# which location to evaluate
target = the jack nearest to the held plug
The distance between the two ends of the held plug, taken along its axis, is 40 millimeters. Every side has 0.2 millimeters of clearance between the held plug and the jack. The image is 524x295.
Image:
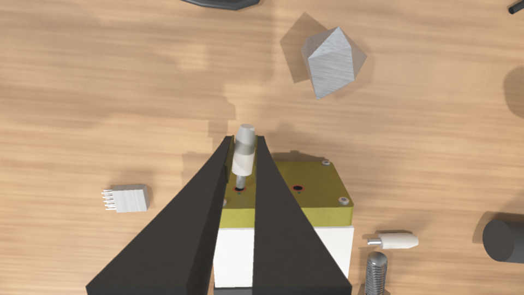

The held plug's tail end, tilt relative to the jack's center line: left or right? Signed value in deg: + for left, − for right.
-7.3

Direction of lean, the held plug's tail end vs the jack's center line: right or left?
Right

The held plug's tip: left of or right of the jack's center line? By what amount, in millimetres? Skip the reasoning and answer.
0 mm

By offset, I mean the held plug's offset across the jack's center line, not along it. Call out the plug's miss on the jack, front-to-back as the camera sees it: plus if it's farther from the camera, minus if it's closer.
-2 mm

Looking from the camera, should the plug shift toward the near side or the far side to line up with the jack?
Far side

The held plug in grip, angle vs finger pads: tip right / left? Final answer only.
Left

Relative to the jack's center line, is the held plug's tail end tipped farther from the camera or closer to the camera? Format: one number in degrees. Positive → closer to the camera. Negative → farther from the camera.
1.3

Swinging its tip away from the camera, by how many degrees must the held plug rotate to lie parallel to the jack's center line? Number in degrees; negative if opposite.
-1.3
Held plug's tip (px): (240, 187)
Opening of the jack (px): (239, 188)
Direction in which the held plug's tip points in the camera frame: [-0.13, 0.91, 0.39]
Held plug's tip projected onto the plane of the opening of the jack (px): (240, 190)
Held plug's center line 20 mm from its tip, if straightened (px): (239, 157)
